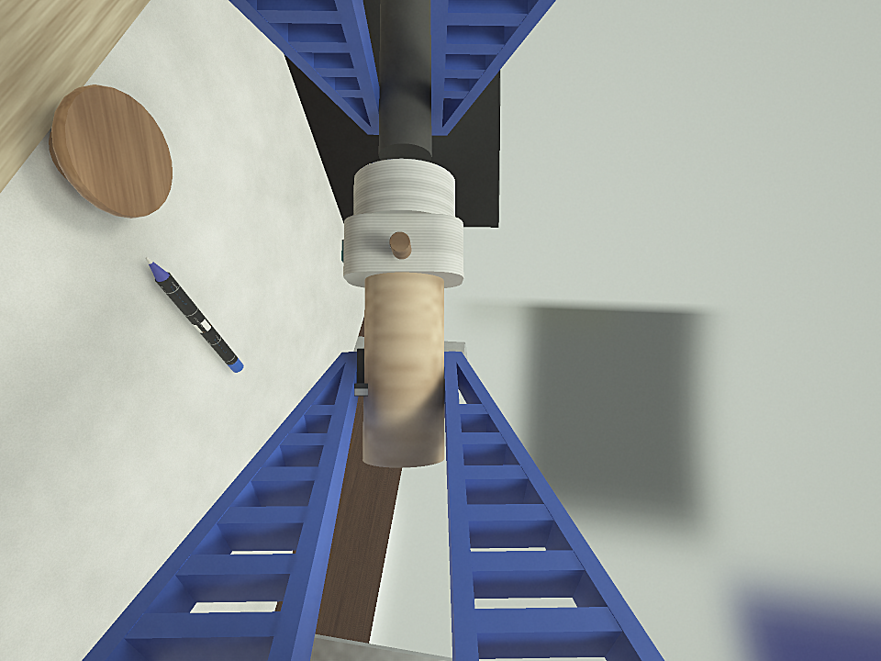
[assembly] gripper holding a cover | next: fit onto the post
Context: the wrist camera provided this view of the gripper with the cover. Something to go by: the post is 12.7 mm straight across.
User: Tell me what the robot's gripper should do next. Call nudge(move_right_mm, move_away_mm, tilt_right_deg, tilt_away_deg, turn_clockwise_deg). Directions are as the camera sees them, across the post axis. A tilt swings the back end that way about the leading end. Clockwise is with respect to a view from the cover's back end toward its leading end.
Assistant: nudge(0.0, 0.0, 0, 0, 0)
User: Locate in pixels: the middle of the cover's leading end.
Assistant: (405, 182)
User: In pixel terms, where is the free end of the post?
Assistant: (405, 157)
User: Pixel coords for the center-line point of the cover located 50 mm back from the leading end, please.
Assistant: (404, 393)
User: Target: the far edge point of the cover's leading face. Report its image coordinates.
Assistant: (405, 201)
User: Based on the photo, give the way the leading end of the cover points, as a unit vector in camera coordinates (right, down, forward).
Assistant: [0.00, -1.00, 0.09]
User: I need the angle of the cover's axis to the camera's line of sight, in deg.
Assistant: 66°
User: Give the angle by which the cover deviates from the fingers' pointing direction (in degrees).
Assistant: 49°
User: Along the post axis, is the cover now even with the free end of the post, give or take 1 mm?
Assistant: no
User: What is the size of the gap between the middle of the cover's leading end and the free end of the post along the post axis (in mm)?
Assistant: 6 mm
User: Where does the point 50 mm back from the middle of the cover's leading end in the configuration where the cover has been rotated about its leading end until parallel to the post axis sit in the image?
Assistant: (404, 393)
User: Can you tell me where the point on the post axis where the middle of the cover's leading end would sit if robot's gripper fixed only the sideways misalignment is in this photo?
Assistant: (405, 182)
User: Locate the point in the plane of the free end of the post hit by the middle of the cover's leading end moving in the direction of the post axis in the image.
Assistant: (405, 157)
